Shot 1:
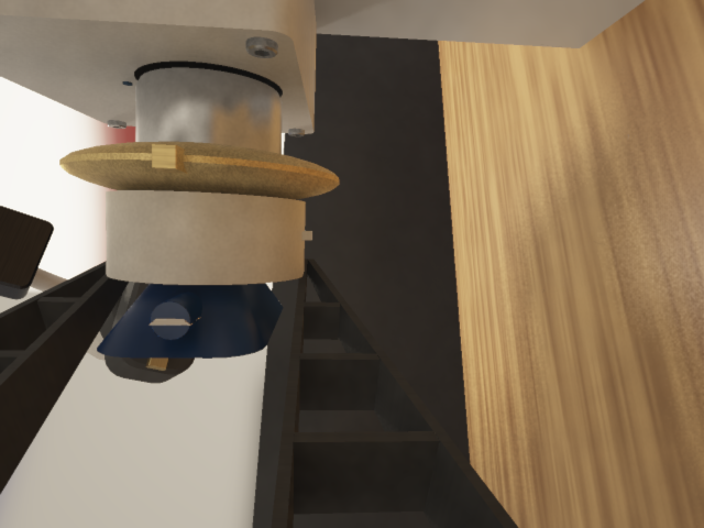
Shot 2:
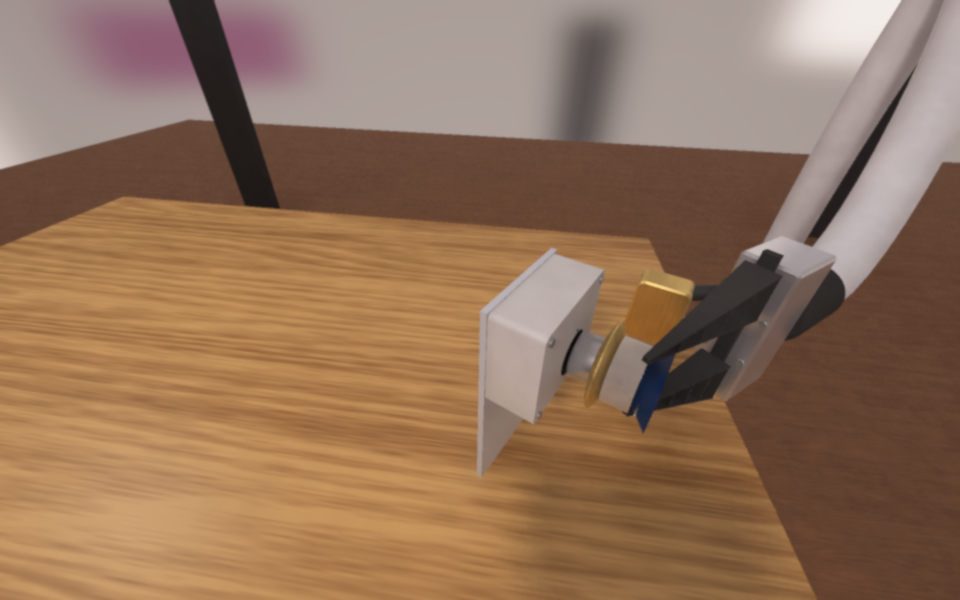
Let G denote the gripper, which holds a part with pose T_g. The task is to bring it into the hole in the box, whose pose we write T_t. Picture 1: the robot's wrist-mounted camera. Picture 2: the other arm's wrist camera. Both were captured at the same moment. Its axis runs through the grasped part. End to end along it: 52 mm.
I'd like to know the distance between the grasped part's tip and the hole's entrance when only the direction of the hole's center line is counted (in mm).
1.8

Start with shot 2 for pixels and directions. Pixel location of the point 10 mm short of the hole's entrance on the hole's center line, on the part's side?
[587, 359]

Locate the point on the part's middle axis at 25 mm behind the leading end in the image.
[614, 368]

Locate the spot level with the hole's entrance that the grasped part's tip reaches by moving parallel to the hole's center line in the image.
[573, 350]

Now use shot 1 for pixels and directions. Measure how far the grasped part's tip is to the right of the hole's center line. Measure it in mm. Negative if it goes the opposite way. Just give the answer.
0.2

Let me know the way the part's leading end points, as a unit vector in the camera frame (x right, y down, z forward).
[0.03, -1.00, -0.08]

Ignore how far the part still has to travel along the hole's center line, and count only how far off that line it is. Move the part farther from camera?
Yes

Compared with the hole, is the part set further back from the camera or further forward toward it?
Further forward

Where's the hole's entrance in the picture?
[211, 86]

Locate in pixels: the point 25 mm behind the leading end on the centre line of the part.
[211, 203]

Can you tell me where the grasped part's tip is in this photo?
[212, 90]

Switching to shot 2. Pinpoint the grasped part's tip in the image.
[576, 351]

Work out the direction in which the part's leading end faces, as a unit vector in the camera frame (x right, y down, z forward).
[-0.83, -0.35, 0.44]

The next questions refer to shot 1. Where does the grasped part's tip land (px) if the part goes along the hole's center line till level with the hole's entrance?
[212, 82]

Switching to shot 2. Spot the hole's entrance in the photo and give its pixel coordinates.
[572, 352]

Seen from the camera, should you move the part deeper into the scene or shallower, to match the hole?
Shallower

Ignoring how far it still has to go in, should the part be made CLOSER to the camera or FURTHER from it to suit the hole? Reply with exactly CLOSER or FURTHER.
CLOSER
